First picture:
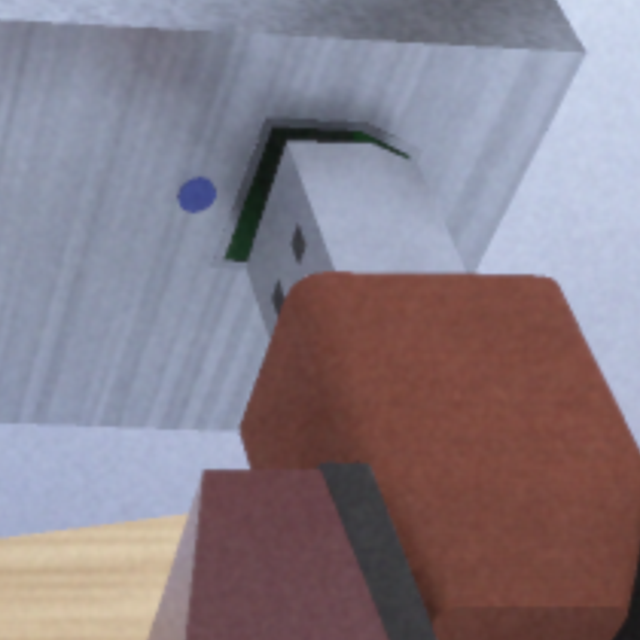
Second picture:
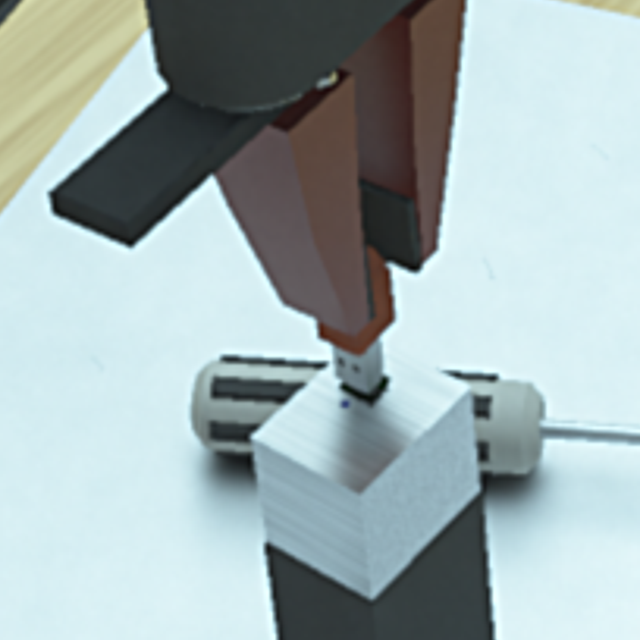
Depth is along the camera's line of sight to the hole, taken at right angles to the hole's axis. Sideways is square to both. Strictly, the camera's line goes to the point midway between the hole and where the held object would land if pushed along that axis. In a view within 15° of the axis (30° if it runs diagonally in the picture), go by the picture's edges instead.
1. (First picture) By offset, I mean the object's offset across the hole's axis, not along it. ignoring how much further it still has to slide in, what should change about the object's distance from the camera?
make it farther
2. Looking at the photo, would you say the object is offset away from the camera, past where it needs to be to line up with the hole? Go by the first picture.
No
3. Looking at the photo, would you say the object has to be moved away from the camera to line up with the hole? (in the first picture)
Yes
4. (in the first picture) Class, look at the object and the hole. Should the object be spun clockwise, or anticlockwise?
clockwise
